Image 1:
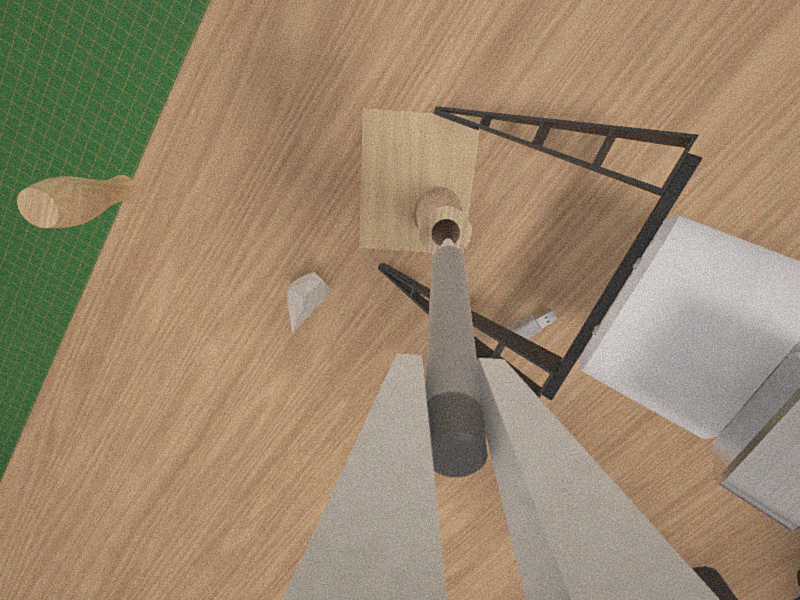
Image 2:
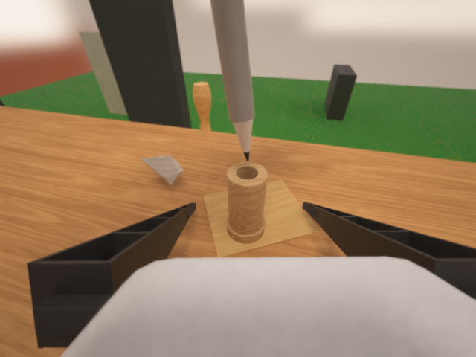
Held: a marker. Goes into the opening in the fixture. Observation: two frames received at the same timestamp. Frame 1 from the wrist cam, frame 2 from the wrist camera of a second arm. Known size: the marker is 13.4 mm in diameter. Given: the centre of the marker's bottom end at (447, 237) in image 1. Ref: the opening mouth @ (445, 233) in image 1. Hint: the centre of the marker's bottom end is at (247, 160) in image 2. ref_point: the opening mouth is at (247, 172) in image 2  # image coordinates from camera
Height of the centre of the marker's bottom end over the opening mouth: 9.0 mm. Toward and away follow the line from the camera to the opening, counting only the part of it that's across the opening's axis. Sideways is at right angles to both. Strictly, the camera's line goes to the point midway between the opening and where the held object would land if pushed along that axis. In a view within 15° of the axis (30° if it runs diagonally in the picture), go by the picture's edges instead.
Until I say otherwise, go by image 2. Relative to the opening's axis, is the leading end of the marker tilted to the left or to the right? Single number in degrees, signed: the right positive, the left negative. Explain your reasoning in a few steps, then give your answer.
Leading end at (247, 160)
50 mm back along its center line: (235, 68)
If it were straight, that would be at (250, 67)
The difference has a component of 14.7 px to the left
At about 2.19 px/mm, that's 14.7 / 2.19 = 6.7 mm
Its rear end leans asin(6.7 / 50) = 8° that way, so its leading end points to the right
Answer: +8
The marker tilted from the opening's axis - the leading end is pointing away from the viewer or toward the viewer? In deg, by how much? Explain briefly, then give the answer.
Leading end at (247, 160)
50 mm back along its center line: (235, 68)
If it were straight, that would be at (250, 67)
The difference has a component of 0.8 px away from the viewer
At about 0.46 px/mm, that's 0.8 / 0.46 = 1.7 mm
Its rear end leans asin(1.7 / 50) = 2° that way, so its leading end points toward the viewer
Answer: Toward, 2 degrees
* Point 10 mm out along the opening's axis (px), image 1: (447, 238)
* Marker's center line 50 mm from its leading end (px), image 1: (449, 287)
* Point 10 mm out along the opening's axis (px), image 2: (247, 159)
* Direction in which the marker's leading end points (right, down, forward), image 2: [0.14, 0.80, 0.58]
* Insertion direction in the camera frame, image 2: [0.00, 0.78, 0.62]
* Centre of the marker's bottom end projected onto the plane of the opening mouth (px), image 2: (247, 172)
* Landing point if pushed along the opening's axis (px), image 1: (445, 232)
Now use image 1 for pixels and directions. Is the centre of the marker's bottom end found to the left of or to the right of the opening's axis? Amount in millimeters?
Right, 0.1 mm
